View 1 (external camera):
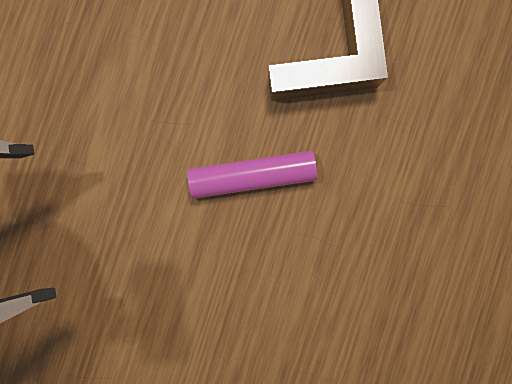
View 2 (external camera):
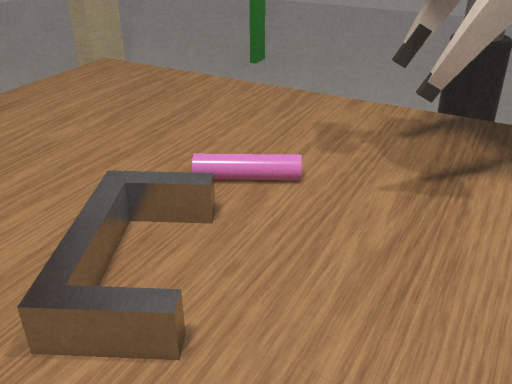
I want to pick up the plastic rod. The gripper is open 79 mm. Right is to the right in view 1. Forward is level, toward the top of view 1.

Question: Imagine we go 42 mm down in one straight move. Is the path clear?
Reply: Yes
